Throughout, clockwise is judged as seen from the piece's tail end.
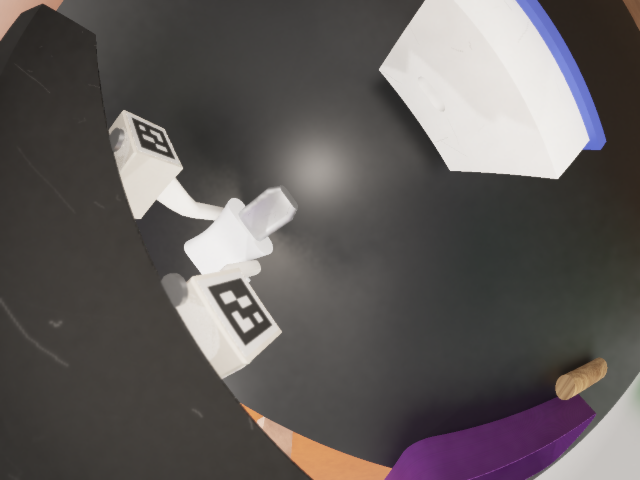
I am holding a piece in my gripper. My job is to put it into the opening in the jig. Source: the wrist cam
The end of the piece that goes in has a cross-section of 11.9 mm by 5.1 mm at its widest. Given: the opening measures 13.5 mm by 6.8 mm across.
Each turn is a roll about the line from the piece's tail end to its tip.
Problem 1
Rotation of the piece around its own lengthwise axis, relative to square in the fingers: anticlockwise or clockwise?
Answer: Clockwise
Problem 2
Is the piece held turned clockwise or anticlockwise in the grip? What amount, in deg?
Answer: Clockwise, 17 degrees
